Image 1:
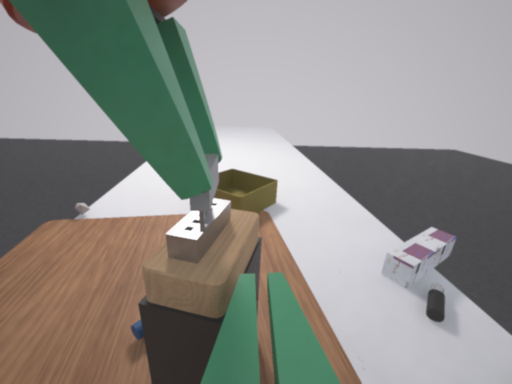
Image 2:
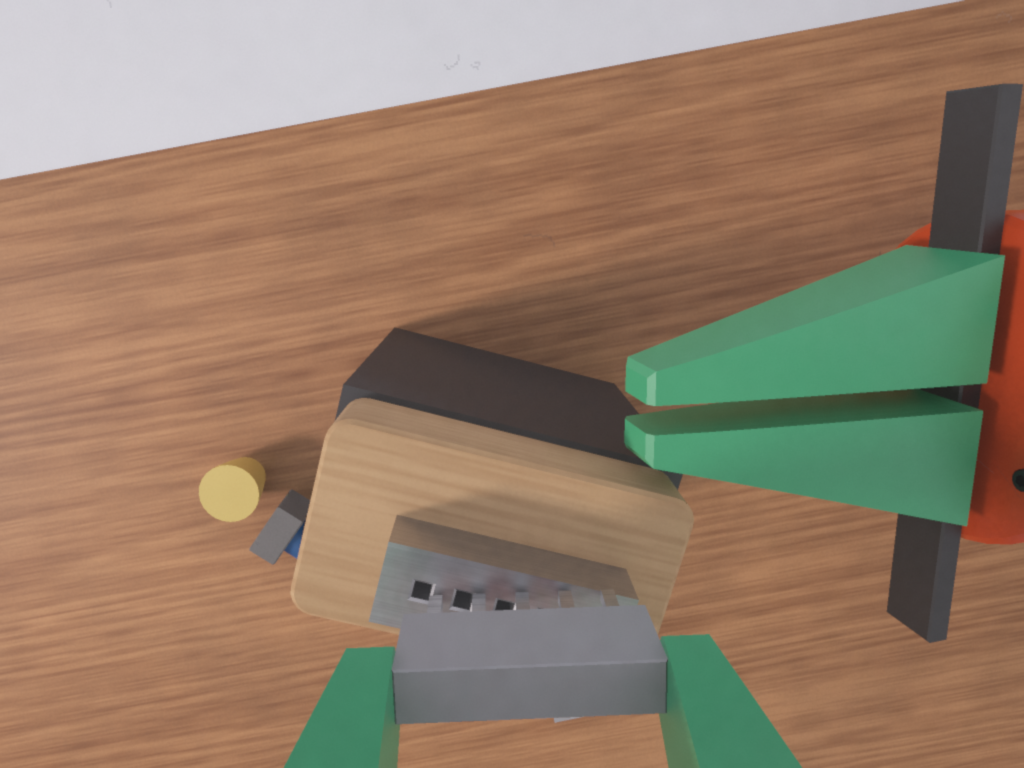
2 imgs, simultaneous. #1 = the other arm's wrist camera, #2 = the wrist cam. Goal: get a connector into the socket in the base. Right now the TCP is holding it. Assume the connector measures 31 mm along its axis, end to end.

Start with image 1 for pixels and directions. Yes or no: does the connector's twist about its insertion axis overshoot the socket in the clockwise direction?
No
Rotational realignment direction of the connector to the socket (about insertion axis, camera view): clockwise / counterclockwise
clockwise
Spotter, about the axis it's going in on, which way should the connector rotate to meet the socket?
Clockwise
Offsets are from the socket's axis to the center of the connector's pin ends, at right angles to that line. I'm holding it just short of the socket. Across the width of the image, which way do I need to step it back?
To the left.
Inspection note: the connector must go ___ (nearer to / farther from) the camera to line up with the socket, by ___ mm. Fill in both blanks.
Farther from, 4 mm
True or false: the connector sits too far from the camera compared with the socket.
False
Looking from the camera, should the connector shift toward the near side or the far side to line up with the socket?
Far side
